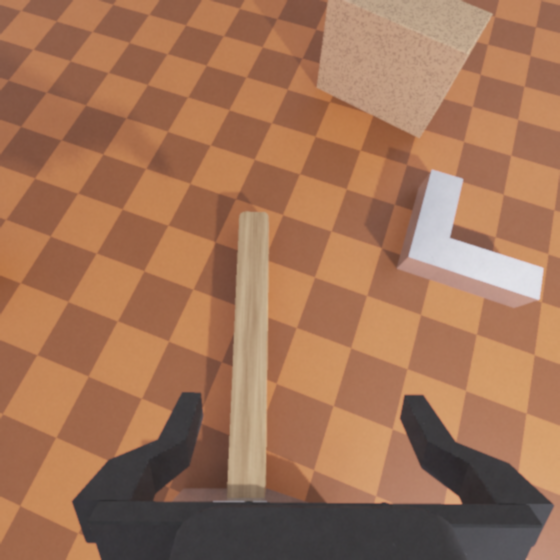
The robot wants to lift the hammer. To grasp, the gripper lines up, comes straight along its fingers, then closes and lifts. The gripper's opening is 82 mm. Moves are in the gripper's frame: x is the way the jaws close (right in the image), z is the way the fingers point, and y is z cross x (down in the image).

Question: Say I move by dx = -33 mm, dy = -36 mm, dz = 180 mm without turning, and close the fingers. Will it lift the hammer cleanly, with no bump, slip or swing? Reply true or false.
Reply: false
